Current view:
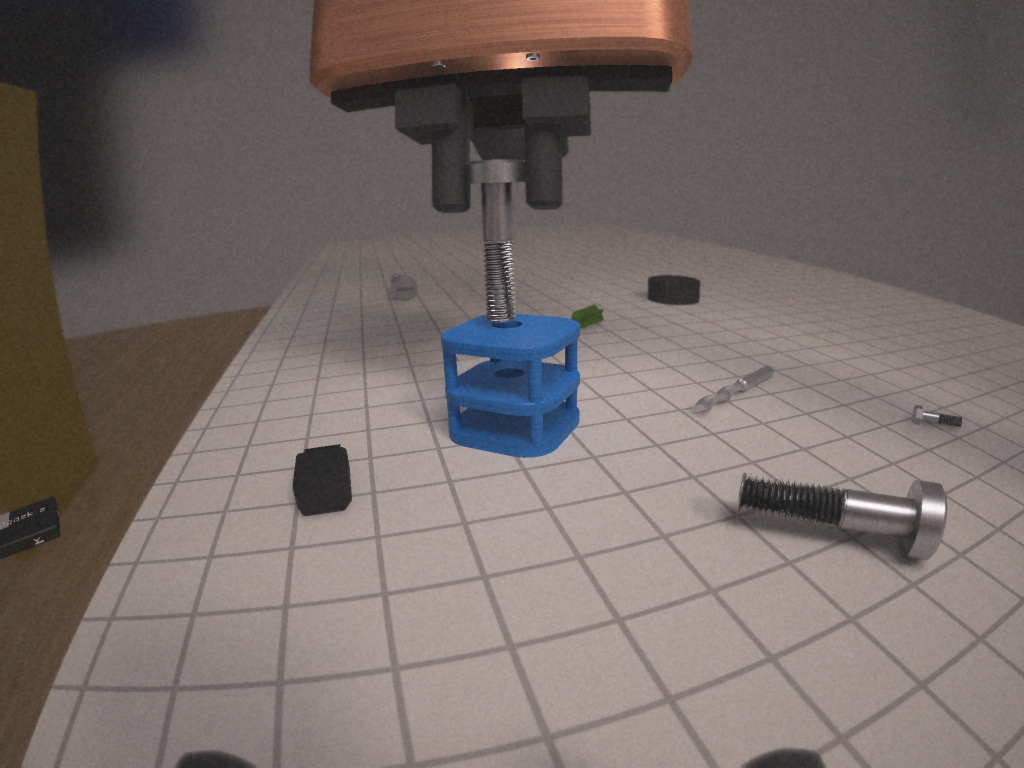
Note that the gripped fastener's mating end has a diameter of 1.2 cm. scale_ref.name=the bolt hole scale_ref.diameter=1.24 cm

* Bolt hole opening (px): (507,324)
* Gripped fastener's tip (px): (500,319)
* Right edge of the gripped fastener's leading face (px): (515,319)
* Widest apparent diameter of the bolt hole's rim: 31 px
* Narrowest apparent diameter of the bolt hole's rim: 8 px
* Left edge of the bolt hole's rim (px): (491,325)
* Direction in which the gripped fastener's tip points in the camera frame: [0.03, 0.94, 0.35]
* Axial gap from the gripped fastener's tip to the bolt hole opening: 0.25 cm
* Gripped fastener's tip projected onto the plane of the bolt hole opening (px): (501,326)
